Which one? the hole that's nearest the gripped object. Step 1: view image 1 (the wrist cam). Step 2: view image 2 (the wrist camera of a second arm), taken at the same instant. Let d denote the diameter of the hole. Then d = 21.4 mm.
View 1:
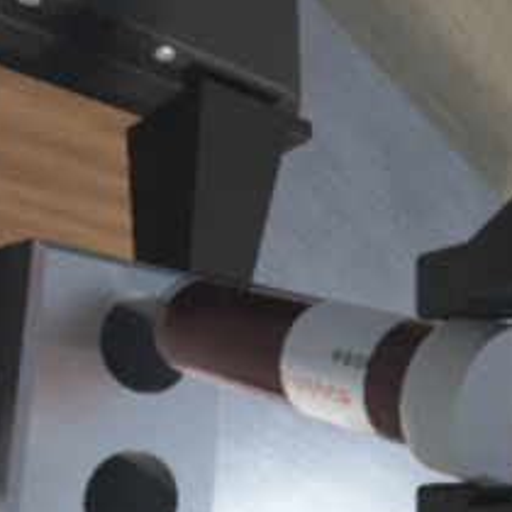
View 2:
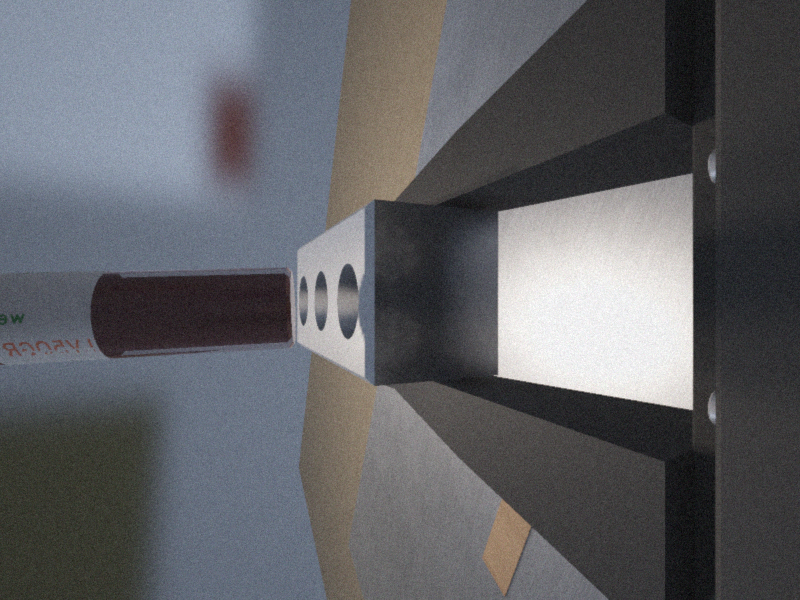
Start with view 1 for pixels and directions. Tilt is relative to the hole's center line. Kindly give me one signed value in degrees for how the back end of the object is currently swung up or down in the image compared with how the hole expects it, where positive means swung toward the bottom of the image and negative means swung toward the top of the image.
+13°
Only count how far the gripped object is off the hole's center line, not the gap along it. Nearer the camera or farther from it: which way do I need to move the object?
Nearer the camera.
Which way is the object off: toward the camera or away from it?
Away from the camera, 2.5 mm.
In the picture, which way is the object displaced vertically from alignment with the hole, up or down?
Up
